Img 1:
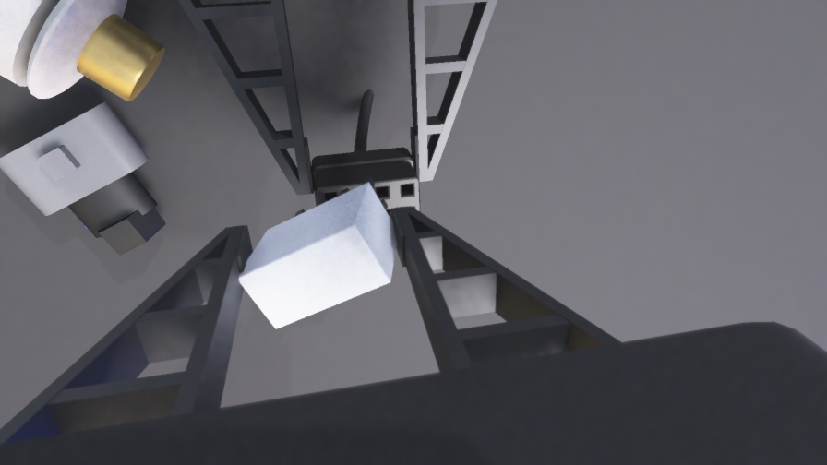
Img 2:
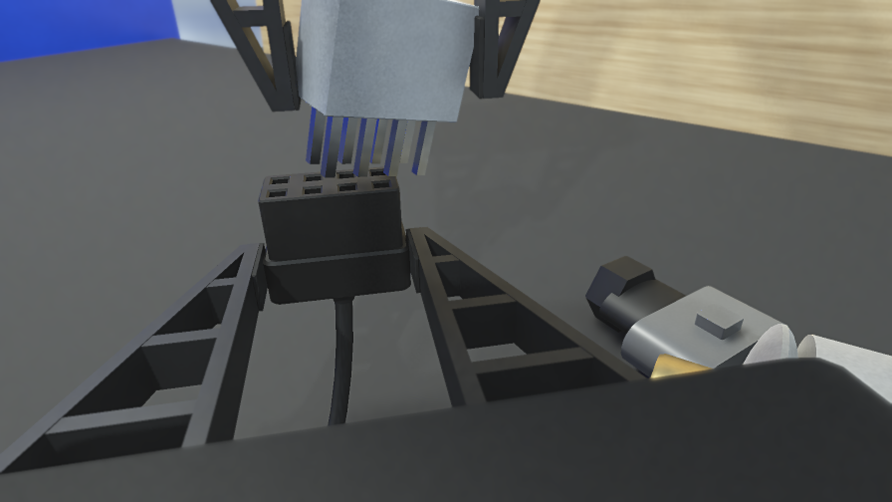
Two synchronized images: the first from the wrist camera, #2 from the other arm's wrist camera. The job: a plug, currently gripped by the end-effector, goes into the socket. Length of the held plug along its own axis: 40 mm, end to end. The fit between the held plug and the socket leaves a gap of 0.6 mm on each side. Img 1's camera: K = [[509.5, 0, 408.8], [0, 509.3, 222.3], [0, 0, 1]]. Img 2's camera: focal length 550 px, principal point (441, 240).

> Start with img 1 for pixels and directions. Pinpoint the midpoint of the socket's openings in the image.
(370, 206)
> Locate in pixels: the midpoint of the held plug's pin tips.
(341, 208)
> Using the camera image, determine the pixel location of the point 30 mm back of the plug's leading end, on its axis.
(320, 259)
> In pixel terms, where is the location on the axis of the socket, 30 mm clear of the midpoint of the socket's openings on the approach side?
(382, 252)
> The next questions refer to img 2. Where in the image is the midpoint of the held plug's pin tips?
(367, 168)
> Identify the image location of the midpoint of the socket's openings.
(329, 182)
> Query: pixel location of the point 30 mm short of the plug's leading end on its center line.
(388, 35)
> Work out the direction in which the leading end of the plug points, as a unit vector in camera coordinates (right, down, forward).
[-0.21, 0.88, 0.42]
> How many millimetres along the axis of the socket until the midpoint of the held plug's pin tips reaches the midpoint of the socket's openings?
3.4 mm
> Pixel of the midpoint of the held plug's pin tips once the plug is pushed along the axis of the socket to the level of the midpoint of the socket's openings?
(368, 181)
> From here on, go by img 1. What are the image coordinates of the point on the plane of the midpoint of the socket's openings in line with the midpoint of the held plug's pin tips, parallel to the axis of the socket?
(341, 204)
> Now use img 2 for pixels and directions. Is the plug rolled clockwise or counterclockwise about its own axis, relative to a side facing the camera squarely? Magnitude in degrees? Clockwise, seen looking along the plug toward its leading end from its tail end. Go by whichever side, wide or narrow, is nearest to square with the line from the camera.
counterclockwise, 31°
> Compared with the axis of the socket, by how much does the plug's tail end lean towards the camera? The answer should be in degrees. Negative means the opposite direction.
0
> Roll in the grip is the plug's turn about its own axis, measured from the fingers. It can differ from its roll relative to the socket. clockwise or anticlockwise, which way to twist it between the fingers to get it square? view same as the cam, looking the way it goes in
clockwise
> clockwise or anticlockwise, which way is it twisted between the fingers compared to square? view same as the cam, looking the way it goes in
anticlockwise
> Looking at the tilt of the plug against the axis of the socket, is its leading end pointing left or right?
left
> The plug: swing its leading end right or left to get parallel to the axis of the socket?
right
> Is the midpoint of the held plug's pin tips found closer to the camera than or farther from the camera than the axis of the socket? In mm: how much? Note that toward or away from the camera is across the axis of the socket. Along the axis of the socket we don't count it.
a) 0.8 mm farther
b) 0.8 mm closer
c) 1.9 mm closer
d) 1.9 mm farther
c
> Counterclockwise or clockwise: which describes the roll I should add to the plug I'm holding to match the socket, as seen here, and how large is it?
Clockwise, 25°.
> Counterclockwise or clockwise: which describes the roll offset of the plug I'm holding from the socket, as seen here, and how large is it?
Counterclockwise, 25°.
